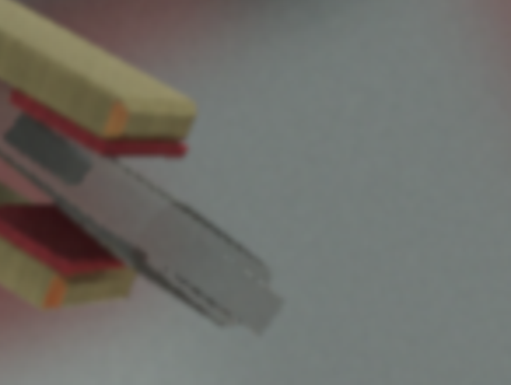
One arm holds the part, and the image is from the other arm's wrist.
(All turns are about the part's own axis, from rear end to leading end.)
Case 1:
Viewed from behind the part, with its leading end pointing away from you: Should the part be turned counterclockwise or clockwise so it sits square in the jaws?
clockwise

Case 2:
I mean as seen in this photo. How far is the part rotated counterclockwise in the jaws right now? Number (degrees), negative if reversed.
-22
